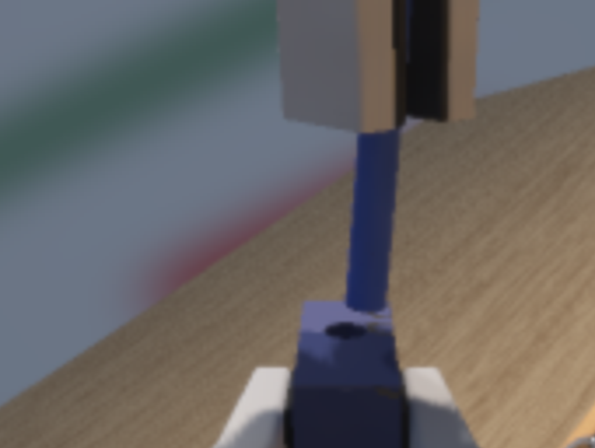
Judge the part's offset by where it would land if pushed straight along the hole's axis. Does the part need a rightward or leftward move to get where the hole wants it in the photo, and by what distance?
Leftward, 3 mm
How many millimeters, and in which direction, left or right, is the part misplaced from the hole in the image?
3 mm, right
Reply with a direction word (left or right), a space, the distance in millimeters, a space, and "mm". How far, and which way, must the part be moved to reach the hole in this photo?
left 3 mm
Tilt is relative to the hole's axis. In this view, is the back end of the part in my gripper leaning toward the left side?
No
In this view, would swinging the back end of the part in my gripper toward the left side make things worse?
No
